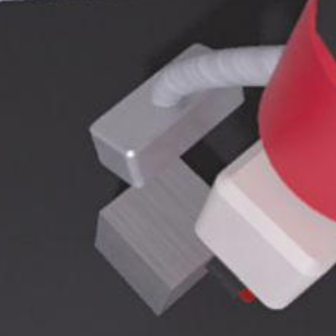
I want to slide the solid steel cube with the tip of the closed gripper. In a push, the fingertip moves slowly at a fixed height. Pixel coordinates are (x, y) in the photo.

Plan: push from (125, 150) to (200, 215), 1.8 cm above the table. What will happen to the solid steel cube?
It slides, and turns clockwise by about 45° (seen from above).
